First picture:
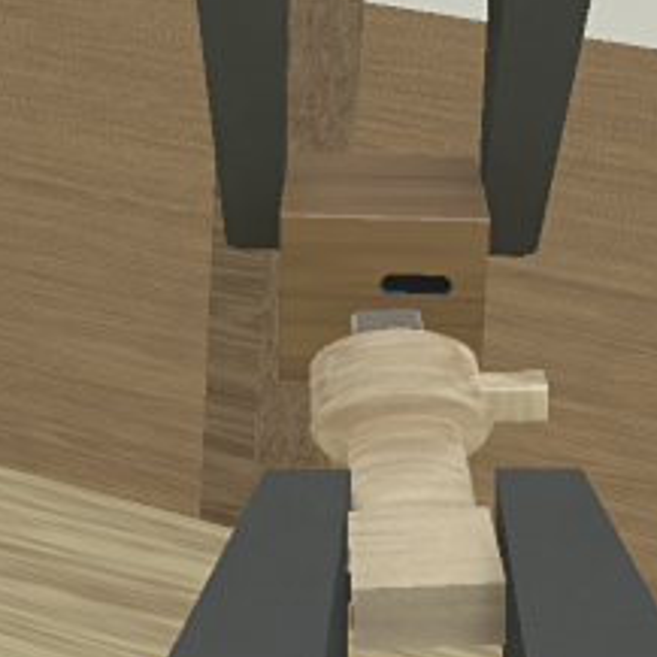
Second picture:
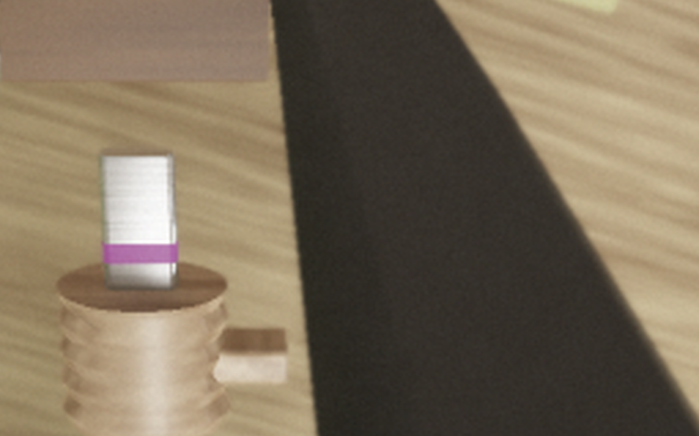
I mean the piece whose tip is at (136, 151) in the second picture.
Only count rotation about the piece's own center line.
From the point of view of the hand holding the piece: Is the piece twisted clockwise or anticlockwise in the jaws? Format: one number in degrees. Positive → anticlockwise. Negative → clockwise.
0
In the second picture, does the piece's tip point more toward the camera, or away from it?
toward
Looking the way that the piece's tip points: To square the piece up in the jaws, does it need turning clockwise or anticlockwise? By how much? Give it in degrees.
0 deg
